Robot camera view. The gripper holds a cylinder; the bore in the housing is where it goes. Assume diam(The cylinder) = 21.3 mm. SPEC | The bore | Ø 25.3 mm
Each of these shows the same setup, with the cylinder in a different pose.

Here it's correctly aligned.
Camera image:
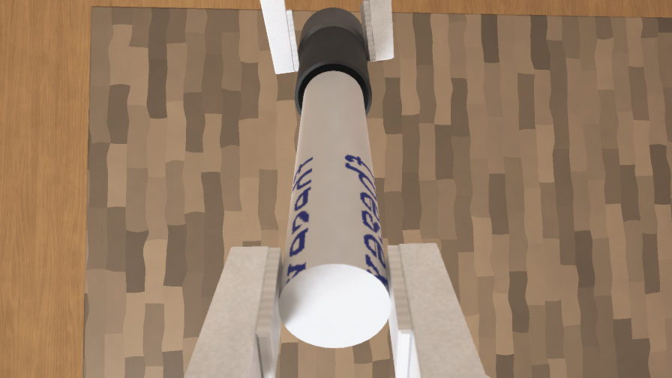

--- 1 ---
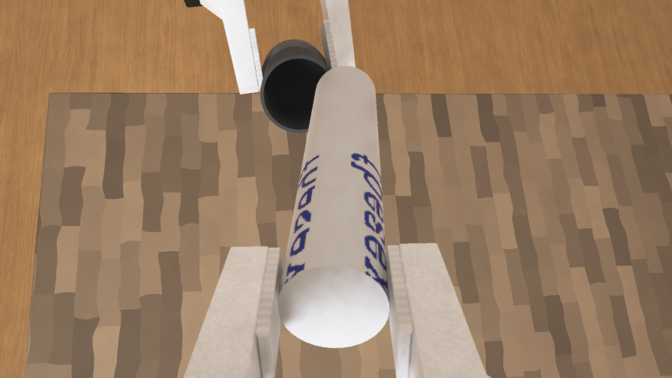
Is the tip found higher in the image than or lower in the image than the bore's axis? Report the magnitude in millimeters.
0.3 mm higher
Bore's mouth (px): (299, 94)
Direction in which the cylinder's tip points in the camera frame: [0.04, -0.53, 0.85]
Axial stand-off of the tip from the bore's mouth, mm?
Unclear from nearly end-on: roughly 0 to 16 mm. A look from the side would help.

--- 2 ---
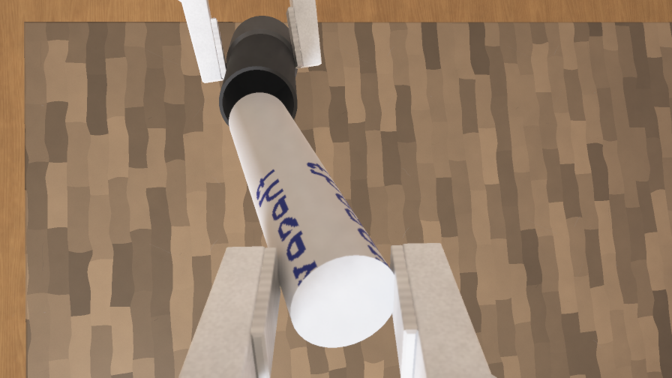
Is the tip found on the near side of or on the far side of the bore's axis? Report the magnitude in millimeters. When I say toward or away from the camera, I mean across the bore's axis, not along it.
5.0 mm to the far side
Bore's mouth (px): (258, 104)
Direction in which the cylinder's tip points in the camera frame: [-0.28, -0.43, 0.86]
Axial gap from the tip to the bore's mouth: 3.8 mm

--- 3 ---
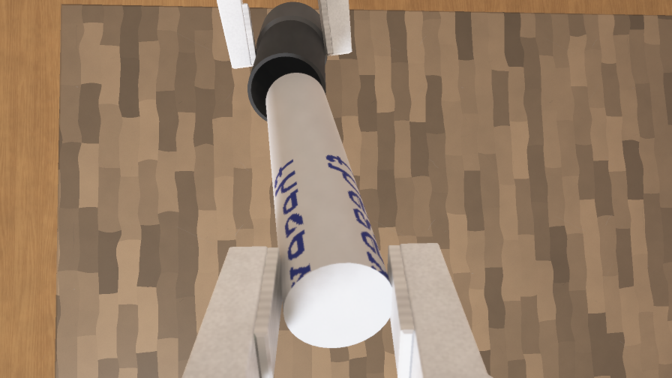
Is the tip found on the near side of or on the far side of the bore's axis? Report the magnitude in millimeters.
2.5 mm to the far side
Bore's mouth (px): (286, 91)
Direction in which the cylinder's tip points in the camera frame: [-0.14, -0.51, 0.85]
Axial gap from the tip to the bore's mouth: 2.3 mm

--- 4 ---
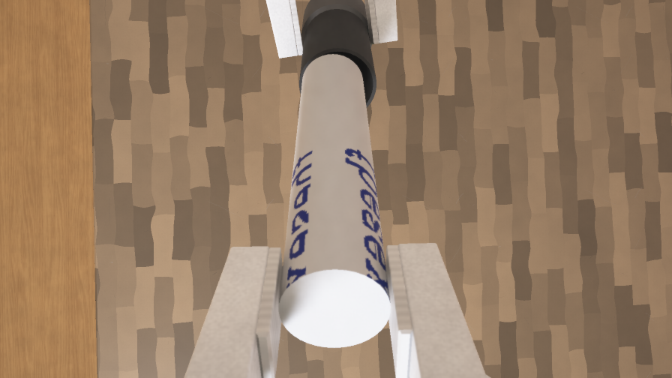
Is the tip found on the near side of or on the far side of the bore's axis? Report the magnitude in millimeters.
2.9 mm to the near side
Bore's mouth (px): (337, 85)
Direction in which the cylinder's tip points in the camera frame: [-0.01, -0.57, 0.82]
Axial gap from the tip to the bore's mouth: 4.6 mm

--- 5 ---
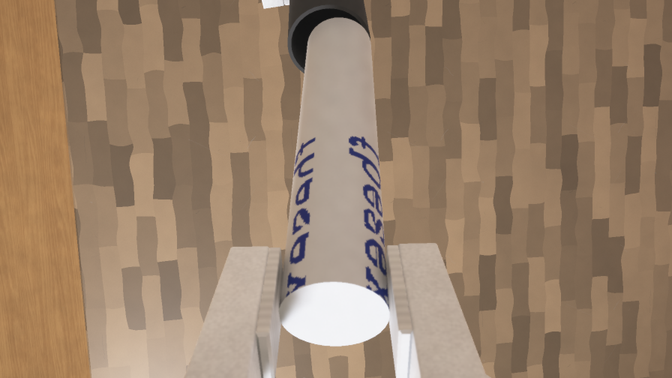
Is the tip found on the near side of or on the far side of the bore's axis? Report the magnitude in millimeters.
1.0 mm to the far side
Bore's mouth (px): (329, 44)
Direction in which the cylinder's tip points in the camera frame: [0.01, -0.68, 0.73]
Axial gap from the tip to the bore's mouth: 0.7 mm
